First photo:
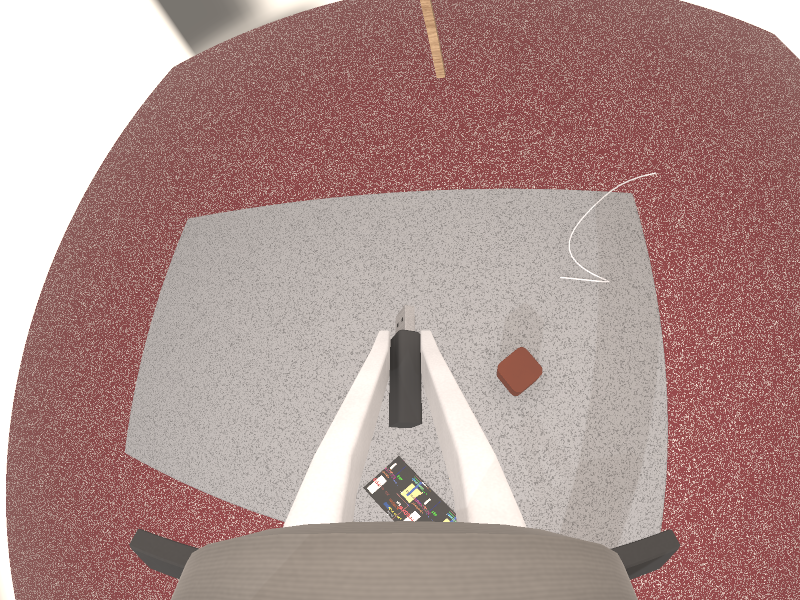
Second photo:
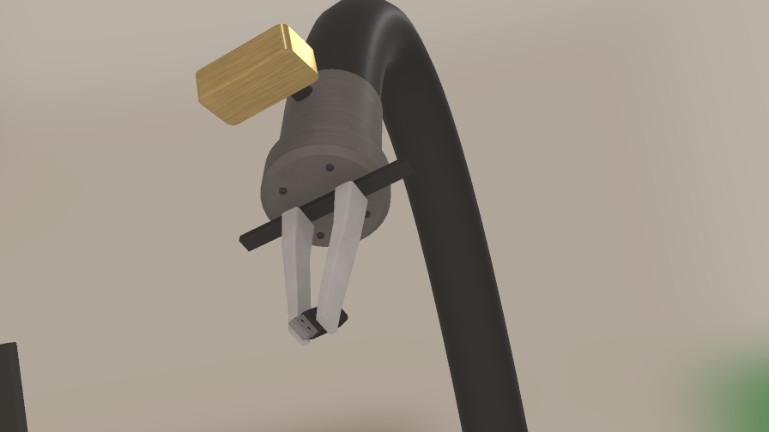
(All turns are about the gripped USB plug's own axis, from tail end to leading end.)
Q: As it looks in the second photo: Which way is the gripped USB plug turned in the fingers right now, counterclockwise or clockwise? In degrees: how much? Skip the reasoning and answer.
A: counterclockwise, 21°
